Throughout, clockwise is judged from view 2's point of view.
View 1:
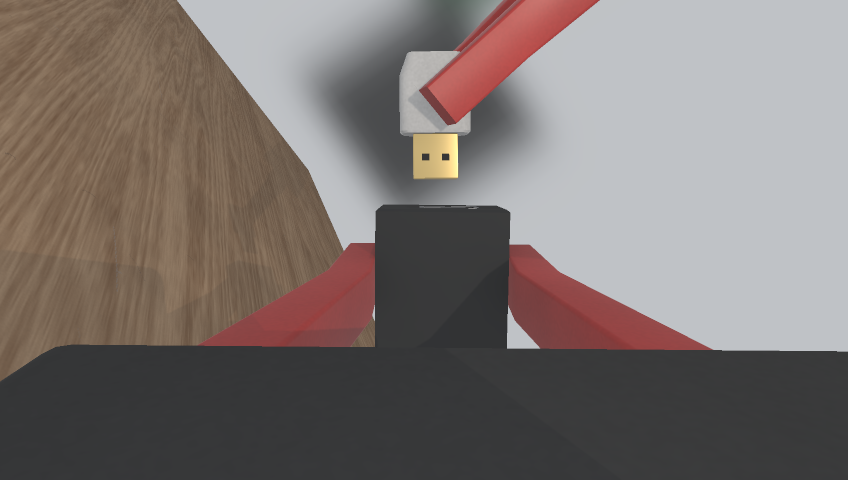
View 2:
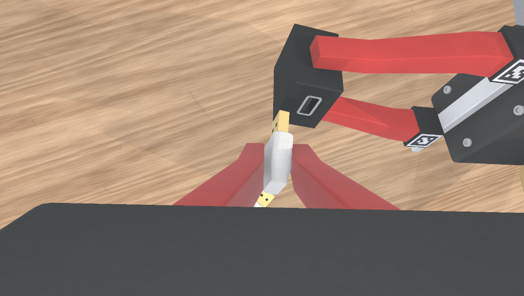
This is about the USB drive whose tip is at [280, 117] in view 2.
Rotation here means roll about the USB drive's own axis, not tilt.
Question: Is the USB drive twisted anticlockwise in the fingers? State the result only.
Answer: No
